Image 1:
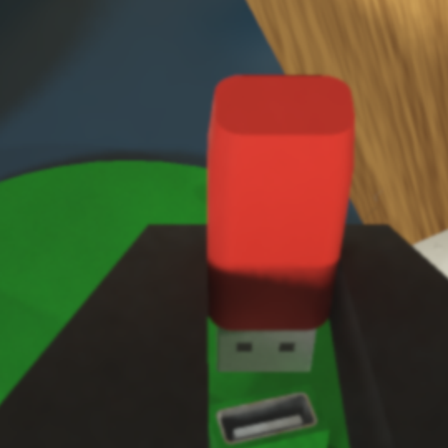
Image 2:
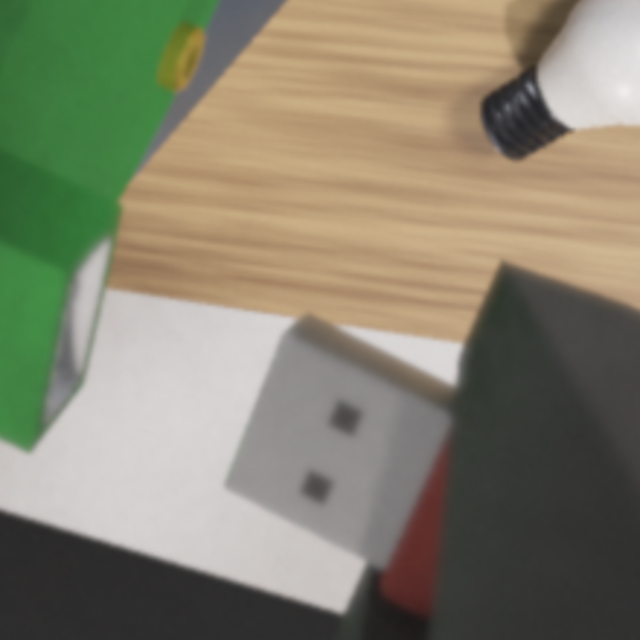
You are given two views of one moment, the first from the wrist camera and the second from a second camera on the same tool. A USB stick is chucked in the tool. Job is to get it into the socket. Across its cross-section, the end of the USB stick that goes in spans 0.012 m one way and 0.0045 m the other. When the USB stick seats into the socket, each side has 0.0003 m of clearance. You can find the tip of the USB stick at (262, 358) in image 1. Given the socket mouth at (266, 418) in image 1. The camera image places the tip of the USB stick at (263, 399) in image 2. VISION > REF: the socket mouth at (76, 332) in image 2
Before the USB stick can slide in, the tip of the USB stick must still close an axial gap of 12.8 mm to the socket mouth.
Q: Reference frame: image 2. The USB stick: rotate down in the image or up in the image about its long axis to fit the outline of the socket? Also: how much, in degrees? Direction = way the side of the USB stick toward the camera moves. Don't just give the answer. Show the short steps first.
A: Across its tip, its midline runs from (233, 475) to (294, 319)
Matched to the socket, that would run from (242, 464) to (285, 330)
So it's rolled about 14° up in the image
=> 14° down
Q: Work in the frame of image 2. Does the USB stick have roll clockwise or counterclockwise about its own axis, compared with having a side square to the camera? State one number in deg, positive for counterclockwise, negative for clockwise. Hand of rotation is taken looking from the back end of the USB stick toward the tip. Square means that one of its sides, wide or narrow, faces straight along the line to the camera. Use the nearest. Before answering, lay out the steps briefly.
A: Across its tip, its midline runs from (233, 475) to (294, 319)
Square to the camera, that would run from (221, 483) to (305, 315)
So it's rolled about 28° counterclockwise
=> 28
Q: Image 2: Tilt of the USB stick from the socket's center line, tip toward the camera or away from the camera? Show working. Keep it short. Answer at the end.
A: If it were straight, the USB stick would be seen about 82° from end-on
It's seen about 80° from end-on
Its back end leans 82 - 80 = 2° toward the camera, so its tip points away from the camera
=> away
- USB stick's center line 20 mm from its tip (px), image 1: (271, 258)
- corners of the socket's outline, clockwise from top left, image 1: (217, 412), (304, 393), (315, 423), (227, 443)
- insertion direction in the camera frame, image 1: [0.01, 0.67, 0.74]
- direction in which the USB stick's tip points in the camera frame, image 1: [0.00, 0.63, 0.78]
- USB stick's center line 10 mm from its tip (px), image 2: (402, 470)
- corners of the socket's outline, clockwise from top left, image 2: (110, 235), (78, 381), (43, 425), (73, 278)
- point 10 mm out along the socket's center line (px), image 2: (217, 397)
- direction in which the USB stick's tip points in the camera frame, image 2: [-0.89, -0.45, 0.10]
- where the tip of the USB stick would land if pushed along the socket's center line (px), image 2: (83, 317)
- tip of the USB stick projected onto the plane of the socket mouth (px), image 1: (259, 414)
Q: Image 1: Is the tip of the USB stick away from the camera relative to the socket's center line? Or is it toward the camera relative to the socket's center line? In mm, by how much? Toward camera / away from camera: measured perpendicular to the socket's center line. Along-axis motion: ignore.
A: 0.5 mm away
